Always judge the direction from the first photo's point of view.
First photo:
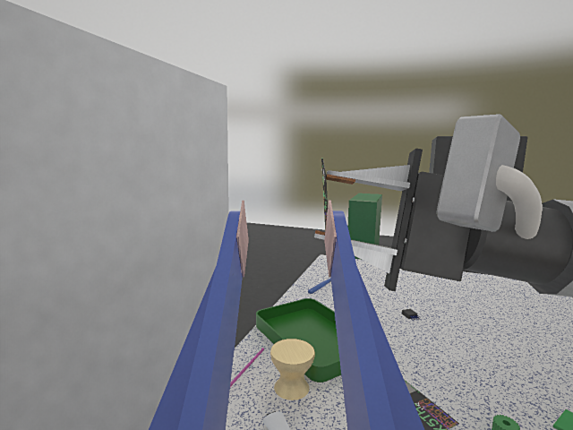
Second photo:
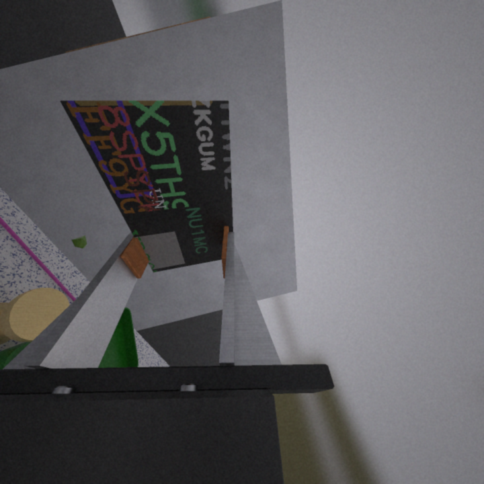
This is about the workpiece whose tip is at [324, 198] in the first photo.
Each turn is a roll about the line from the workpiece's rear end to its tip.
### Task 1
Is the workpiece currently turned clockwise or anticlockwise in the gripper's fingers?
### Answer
anticlockwise
